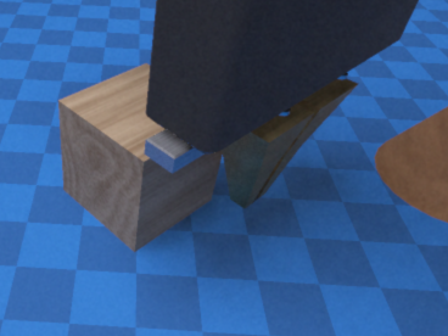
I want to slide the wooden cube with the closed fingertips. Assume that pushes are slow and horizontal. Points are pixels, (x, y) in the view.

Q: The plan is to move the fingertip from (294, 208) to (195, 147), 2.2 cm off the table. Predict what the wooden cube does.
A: It slides, and turns counterclockwise by about 20° (seen from above).
